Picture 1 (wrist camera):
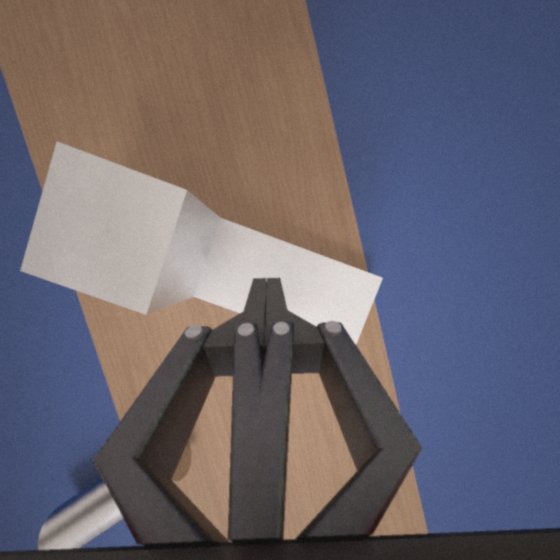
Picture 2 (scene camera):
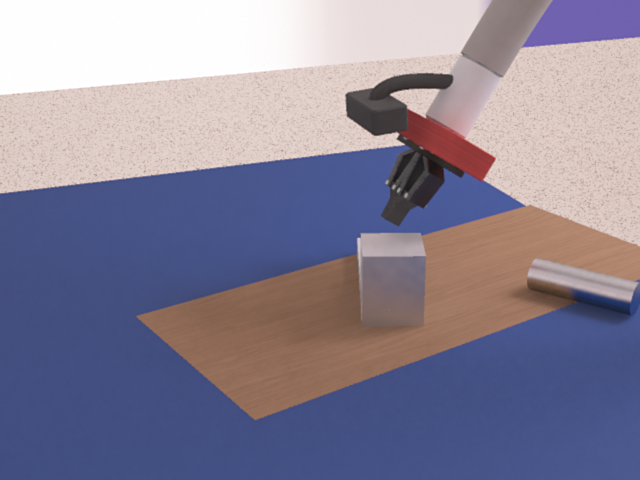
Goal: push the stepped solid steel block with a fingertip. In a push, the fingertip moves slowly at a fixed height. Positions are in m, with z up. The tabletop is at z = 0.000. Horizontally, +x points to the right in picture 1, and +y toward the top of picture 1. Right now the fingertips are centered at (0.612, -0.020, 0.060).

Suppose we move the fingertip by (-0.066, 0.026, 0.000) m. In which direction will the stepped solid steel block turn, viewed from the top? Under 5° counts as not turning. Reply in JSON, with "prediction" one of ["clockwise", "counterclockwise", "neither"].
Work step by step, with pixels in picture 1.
The push goes from (267, 292) to (109, 230).
In picture 1, it goes mostly left.
The center of mass is at (205, 258). Projected to the push's height, it's at (176, 255).
The push's line passes through the center of mass.
Pushing left, through the center of mass, slides it with almost no turn.
Answer: {"prediction": "neither"}

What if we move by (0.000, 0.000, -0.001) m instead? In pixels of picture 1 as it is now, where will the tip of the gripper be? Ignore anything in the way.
(267, 292)

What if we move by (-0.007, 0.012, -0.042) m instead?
(259, 265)

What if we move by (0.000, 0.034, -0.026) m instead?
(269, 225)

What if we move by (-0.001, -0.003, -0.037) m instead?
(269, 289)

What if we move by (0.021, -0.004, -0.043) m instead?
(302, 289)

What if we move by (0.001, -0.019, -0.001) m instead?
(270, 335)

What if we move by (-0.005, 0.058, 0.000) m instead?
(255, 154)
